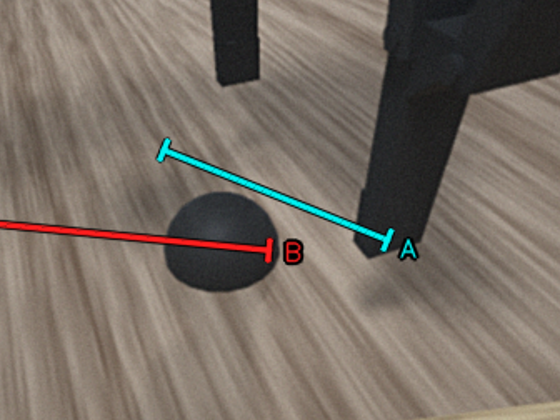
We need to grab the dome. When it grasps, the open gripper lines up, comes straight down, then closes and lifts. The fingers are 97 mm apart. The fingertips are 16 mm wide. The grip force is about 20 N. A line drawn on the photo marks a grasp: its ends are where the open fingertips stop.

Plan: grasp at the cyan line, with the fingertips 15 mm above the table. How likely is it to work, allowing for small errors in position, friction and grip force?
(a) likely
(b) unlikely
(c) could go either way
b
